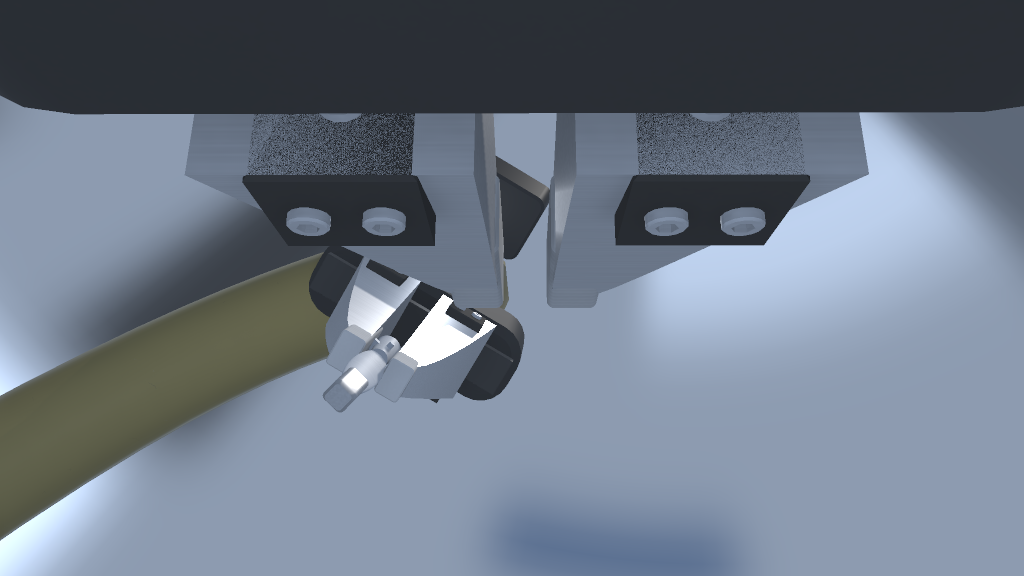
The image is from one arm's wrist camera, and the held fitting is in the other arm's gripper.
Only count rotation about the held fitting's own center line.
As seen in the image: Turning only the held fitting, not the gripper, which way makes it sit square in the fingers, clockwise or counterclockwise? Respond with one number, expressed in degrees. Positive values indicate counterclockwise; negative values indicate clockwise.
14
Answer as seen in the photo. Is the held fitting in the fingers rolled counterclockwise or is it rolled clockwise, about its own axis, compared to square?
Clockwise
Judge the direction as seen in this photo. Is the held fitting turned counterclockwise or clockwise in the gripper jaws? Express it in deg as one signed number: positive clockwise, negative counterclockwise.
14
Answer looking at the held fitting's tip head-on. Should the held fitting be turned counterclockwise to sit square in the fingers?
Yes
